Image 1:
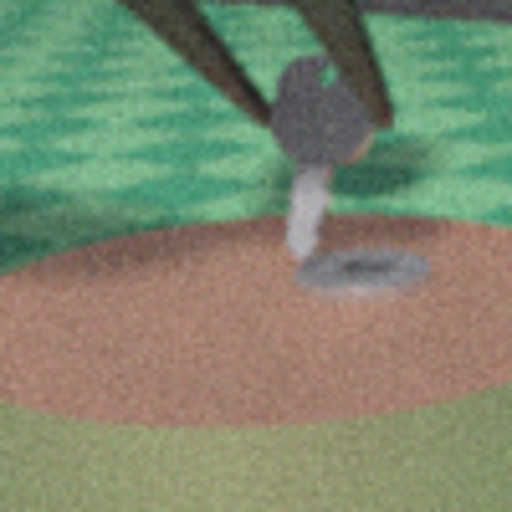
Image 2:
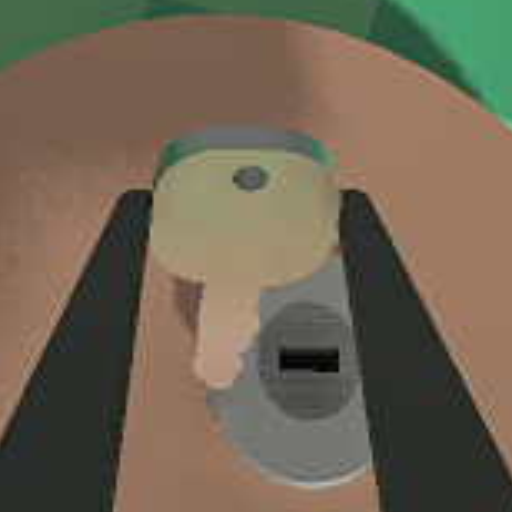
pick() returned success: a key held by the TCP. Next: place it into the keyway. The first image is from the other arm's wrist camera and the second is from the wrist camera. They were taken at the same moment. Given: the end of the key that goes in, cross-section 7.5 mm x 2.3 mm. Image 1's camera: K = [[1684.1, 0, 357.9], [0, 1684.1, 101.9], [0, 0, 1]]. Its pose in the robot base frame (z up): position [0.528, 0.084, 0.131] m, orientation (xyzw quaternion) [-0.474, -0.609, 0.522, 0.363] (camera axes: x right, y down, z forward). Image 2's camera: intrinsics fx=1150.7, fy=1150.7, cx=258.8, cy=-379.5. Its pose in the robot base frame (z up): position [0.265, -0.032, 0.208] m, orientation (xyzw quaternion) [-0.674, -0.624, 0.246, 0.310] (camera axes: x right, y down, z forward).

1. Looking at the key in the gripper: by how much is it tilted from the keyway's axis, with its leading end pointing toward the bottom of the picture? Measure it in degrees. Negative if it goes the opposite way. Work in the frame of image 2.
21

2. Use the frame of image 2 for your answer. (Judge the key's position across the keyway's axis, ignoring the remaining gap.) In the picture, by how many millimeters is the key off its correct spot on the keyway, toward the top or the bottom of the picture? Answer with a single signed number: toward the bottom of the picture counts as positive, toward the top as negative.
+2.9 mm

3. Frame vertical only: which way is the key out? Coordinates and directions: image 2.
Toward the bottom

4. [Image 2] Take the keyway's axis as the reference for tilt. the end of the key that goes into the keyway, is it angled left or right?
left

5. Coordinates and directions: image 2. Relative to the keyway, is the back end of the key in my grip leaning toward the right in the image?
Yes

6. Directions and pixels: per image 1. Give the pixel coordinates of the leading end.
(303, 258)

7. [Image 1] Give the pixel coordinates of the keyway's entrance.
(363, 267)

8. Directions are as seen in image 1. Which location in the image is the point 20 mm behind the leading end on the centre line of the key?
(317, 158)

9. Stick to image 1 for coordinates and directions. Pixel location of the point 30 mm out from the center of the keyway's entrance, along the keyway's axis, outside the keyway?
(354, 117)

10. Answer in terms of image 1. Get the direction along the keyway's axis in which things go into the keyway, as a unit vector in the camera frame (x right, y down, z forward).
[0.05, 0.98, 0.19]

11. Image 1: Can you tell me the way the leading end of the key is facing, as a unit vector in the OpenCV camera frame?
[-0.14, 0.98, -0.12]

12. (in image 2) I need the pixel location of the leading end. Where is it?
(221, 379)

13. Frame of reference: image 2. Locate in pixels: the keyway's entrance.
(308, 359)

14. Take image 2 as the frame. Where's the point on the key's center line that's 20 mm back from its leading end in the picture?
(236, 267)

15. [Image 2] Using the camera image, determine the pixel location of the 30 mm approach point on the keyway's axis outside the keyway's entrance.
(331, 283)

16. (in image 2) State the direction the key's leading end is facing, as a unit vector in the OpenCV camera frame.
[-0.10, 0.92, 0.38]

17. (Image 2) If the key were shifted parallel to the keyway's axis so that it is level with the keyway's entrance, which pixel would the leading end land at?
(220, 383)

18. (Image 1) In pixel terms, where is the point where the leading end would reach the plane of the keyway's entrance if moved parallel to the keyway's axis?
(304, 267)

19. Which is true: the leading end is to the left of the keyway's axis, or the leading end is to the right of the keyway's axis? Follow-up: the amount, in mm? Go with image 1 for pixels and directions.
11.5 mm left

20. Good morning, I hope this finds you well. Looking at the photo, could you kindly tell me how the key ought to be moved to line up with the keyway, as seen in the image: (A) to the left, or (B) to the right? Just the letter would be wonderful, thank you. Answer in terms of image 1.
B
